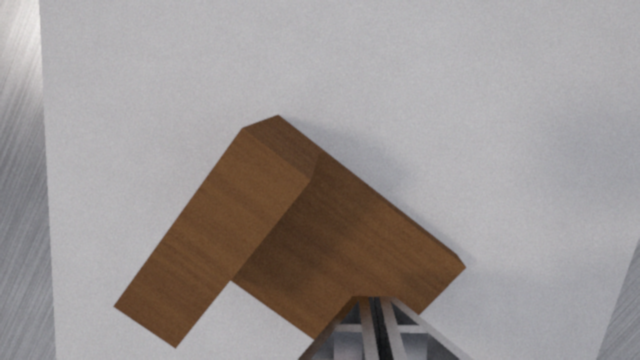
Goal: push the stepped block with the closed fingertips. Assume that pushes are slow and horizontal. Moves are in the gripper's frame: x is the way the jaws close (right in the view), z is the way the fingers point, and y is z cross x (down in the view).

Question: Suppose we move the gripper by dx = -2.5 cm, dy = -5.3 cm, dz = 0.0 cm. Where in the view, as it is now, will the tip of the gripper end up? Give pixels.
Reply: [281, 136]

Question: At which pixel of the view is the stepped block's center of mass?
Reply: [285, 237]

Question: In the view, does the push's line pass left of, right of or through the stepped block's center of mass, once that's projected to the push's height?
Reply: Right of it

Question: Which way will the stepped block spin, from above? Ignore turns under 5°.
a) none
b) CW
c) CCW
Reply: c

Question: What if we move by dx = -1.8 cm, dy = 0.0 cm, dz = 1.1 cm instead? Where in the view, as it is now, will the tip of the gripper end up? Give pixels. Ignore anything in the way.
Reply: [315, 293]

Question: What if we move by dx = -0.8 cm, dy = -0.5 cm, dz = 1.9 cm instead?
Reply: [345, 269]
